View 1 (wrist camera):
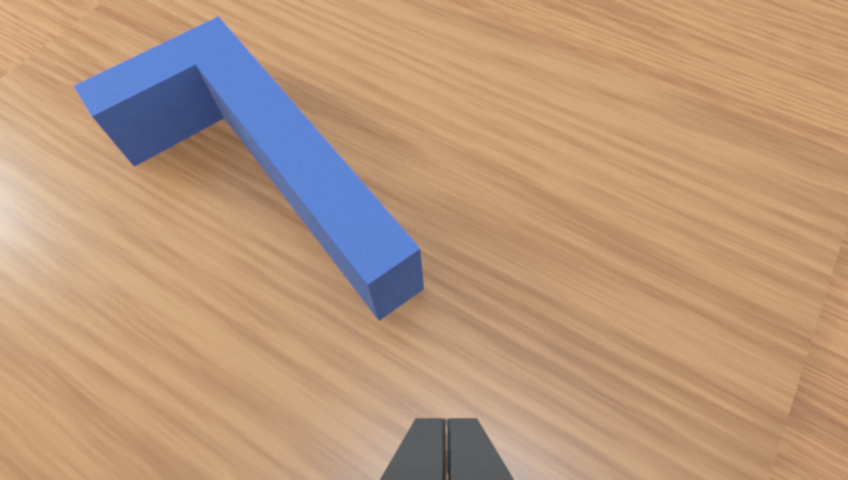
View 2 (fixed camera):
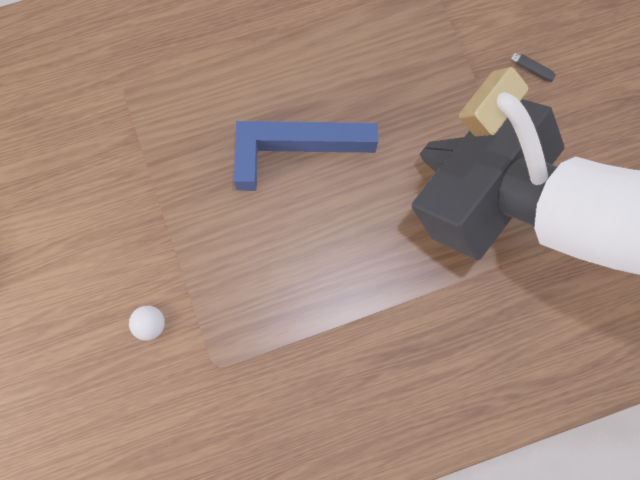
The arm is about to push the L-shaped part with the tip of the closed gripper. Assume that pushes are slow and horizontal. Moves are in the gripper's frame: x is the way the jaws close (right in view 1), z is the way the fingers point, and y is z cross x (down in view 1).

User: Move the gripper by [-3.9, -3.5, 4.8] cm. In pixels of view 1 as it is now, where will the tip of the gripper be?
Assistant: [323, 239]

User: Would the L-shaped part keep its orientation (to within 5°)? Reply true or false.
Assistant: true

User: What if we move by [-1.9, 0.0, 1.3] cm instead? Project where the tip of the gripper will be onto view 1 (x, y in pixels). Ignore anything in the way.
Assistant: [379, 398]
